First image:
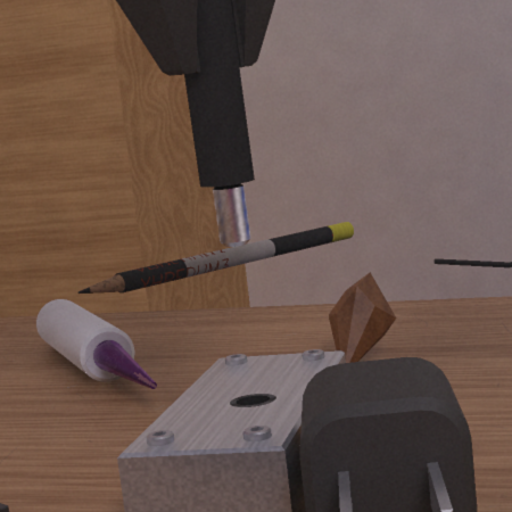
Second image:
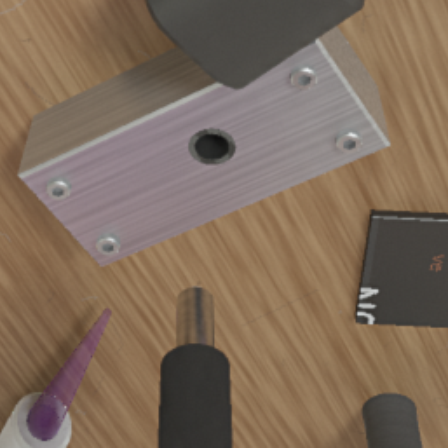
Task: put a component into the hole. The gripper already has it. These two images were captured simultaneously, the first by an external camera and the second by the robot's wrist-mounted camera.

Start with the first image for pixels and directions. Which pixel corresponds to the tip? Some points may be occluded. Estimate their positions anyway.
[236, 244]
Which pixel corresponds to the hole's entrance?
[253, 400]
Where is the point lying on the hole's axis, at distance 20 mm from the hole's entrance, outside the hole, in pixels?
[240, 290]
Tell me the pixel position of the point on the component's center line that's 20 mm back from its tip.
[220, 131]
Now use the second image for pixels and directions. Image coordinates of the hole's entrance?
[212, 146]
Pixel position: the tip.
[195, 295]
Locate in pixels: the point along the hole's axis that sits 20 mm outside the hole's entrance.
[210, 242]
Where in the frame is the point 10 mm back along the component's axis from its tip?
[195, 359]
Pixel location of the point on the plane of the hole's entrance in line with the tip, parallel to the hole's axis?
[199, 154]
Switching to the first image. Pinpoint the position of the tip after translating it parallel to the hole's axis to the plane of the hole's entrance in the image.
[253, 396]
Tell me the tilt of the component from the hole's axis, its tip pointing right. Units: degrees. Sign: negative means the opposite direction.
1
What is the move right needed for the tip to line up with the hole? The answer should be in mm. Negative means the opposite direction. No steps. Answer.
0
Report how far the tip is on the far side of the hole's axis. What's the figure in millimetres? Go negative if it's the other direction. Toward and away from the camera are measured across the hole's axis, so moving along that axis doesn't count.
3
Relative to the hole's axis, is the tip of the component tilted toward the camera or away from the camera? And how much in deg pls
1° away
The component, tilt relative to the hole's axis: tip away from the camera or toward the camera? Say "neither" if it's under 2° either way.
neither
